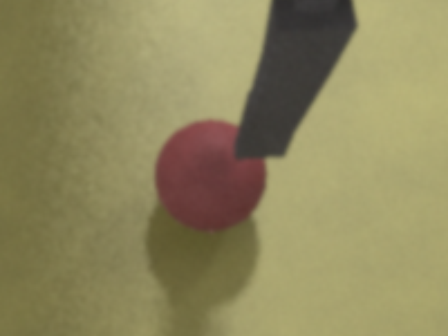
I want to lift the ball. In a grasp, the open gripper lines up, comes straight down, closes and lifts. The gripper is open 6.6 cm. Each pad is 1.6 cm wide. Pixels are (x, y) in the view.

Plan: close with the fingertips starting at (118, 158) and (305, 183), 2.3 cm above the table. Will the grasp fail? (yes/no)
no
